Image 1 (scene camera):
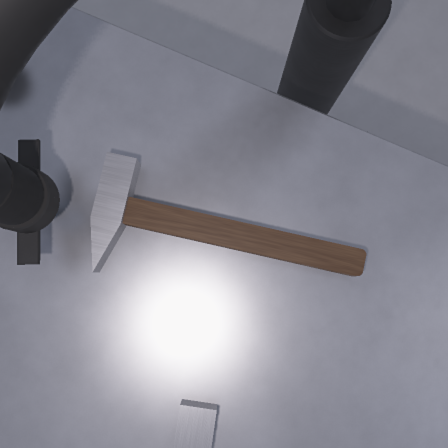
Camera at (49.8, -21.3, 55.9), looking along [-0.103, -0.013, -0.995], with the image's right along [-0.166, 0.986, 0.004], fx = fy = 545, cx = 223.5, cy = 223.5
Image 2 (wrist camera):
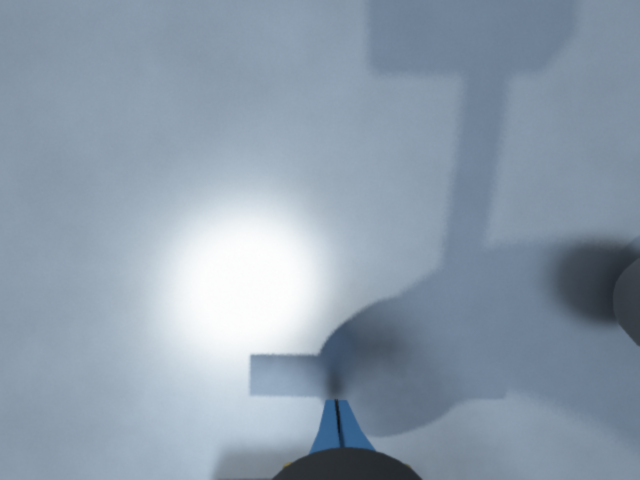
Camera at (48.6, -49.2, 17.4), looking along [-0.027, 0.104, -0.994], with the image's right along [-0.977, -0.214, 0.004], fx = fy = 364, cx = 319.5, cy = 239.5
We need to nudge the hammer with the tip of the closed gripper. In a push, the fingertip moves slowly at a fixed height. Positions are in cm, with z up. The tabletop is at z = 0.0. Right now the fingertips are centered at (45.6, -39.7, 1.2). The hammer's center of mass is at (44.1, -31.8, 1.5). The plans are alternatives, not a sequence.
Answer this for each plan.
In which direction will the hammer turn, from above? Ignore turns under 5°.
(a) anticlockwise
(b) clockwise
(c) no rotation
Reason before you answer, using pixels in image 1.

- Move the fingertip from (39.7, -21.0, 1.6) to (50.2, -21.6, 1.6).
Center of mass: (128, 207)
Path: (241, 182) to (218, 284)
Looking along the push, its line passes 10.5 cm left of the center of mass.
Pushing on the left turns it clockwise.
Answer: b

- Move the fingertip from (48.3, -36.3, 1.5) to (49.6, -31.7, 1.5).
Center of mass: (128, 207)
Path: (76, 241) to (119, 262)
Looking along the push, its line passes 5.3 cm right of the center of mass.
Pushing on the right turns it counterclockwise.
Answer: a

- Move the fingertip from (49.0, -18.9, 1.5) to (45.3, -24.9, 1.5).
Center of mass: (128, 207)
Path: (247, 277) to (194, 230)
Looking along the push, its line passes 2.6 cm right of the center of mass.
Pushing on the right turns it counterclockwise.
Answer: a
